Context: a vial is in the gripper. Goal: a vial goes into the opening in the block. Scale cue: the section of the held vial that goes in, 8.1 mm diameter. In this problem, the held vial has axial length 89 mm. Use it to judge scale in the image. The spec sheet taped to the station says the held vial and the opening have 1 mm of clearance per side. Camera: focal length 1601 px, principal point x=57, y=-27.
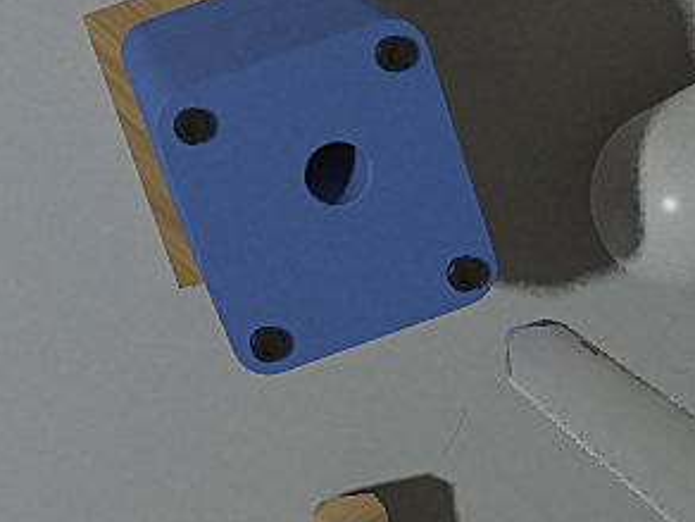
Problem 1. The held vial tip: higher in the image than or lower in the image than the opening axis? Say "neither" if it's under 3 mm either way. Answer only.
Higher
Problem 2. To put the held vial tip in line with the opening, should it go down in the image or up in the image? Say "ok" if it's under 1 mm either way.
Down
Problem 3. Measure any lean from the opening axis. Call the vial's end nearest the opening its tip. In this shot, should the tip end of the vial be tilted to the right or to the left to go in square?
It should be tilted to the right.
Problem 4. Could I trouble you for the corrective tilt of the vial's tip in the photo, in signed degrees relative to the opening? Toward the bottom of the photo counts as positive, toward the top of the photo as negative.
-3°
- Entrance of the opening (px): x=338, y=174
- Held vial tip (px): x=515, y=336
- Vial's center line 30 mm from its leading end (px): x=656, y=447
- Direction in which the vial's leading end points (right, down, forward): [-0.12, -0.09, 0.99]
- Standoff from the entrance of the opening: 84.1 mm
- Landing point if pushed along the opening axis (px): x=333, y=135
